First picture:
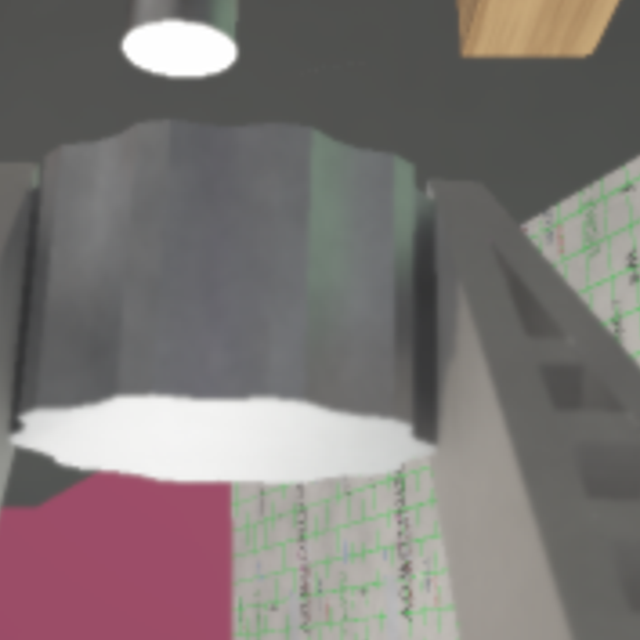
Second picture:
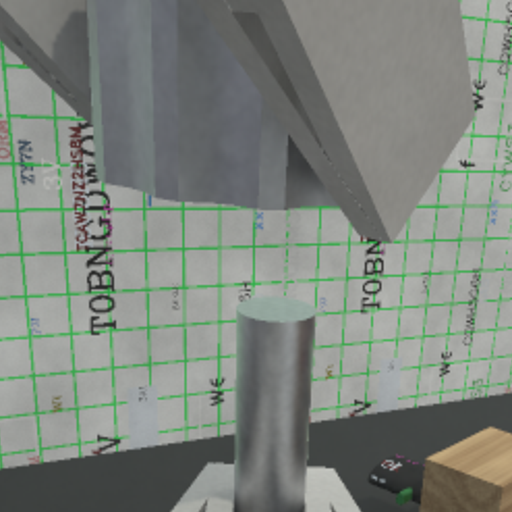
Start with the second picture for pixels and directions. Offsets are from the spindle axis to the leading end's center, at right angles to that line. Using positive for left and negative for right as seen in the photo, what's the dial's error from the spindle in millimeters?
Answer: +3.7 mm
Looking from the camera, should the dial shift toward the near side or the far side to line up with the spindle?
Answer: Near side
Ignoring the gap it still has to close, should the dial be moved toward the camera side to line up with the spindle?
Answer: Yes
